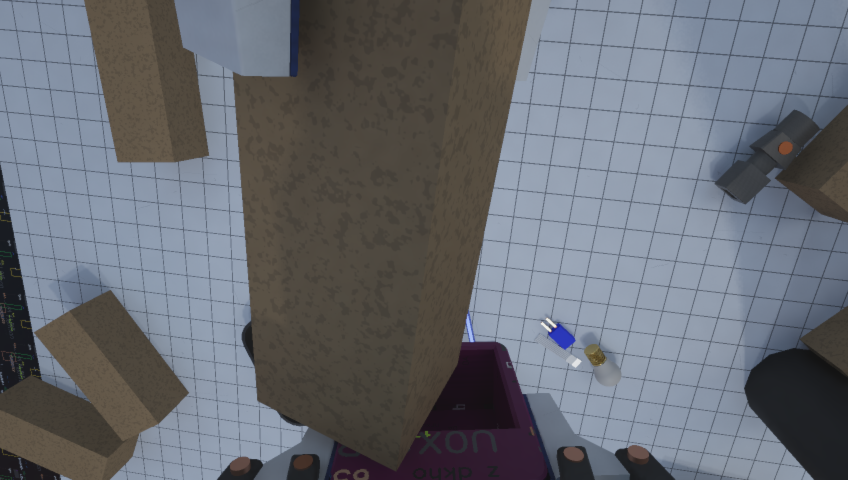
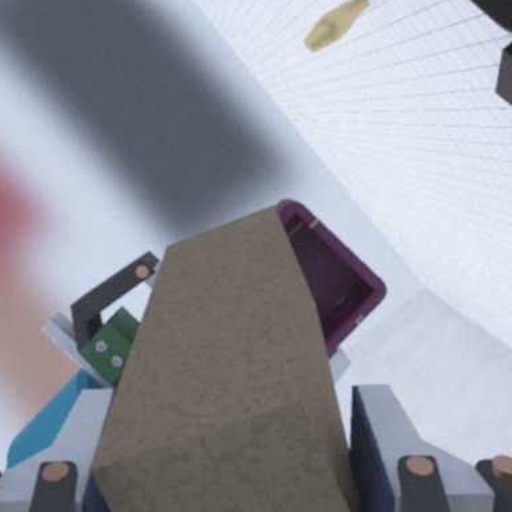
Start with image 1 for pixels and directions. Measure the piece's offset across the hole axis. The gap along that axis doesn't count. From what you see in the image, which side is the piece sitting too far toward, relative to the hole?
The left
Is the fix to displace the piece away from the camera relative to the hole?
Yes
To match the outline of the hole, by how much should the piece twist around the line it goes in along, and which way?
Anticlockwise, 24°.
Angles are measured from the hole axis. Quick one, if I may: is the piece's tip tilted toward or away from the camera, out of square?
Away
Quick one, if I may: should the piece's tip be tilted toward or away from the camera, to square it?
Toward
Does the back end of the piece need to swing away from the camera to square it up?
Yes
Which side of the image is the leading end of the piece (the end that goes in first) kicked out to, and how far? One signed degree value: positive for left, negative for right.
8°
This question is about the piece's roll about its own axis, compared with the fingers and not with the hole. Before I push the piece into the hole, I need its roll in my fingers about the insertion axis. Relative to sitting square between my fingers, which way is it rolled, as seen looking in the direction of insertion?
Counterclockwise
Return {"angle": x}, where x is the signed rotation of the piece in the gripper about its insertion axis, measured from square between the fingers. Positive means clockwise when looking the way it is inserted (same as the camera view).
{"angle": -22}
